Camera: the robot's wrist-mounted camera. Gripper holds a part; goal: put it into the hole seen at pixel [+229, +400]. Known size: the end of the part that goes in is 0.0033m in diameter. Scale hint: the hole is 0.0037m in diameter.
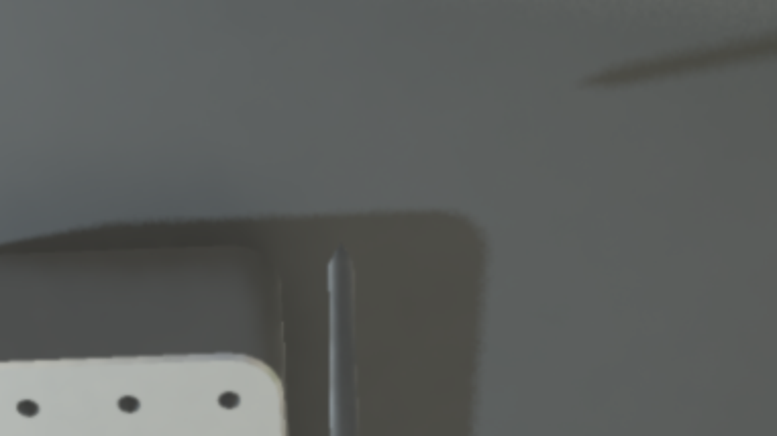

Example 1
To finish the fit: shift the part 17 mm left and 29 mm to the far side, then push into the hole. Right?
No. Swing the part's tail end 2° right, pivoting on its tip. Then make that move, and guide it straight in.
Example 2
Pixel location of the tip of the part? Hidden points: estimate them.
(341, 245)
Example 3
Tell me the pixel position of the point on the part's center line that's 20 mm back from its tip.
(342, 331)
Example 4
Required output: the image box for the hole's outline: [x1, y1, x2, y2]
[217, 391, 241, 409]
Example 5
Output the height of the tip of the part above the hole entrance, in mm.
1
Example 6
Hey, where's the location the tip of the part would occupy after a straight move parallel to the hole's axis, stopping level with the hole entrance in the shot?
(340, 240)
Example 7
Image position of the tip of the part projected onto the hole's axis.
(229, 405)
